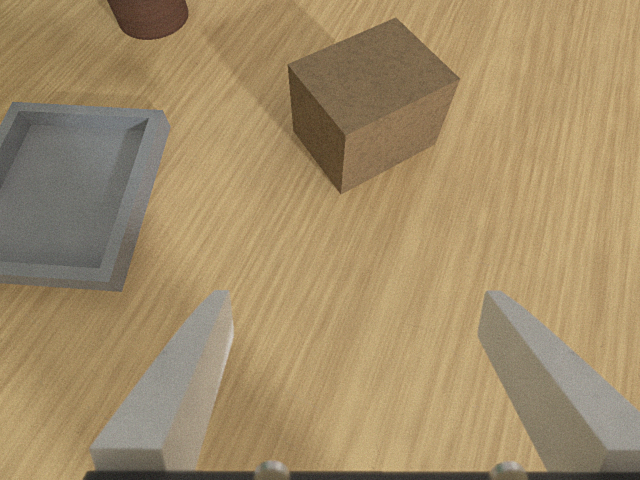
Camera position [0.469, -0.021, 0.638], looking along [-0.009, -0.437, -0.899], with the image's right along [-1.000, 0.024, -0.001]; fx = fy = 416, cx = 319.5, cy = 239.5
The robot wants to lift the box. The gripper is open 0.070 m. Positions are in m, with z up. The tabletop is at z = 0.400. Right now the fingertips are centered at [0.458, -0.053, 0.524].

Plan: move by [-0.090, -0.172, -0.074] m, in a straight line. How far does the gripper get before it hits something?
About 0.166 m

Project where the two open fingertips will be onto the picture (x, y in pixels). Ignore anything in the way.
[417, 74] and [529, 74]

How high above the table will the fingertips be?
0.050 m

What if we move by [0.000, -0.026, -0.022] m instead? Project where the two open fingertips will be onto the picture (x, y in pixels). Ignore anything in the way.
[248, 257] and [445, 258]

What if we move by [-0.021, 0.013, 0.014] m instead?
[305, 345] and [600, 345]

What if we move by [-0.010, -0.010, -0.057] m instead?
[284, 327] and [452, 327]

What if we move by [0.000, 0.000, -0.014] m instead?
[240, 324] and [465, 324]

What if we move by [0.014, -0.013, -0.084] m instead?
[238, 336] and [386, 337]

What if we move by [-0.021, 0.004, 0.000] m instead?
[305, 326] and [558, 326]

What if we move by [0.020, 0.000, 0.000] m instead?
[159, 314] and [408, 314]
